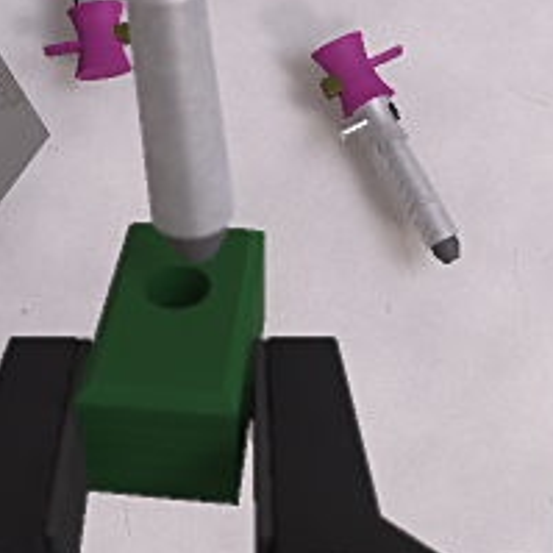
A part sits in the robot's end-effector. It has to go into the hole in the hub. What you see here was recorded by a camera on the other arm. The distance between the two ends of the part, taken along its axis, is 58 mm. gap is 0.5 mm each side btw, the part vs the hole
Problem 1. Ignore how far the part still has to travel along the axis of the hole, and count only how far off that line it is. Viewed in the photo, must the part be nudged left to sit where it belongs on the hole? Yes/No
Yes
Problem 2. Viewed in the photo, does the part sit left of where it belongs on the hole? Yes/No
No
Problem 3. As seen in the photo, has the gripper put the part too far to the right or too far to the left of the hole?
It has put it too far to the right.
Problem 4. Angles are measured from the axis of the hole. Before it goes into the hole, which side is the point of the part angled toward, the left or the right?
It's angled toward the right.
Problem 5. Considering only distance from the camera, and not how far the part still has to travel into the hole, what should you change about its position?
Move it farther from the camera
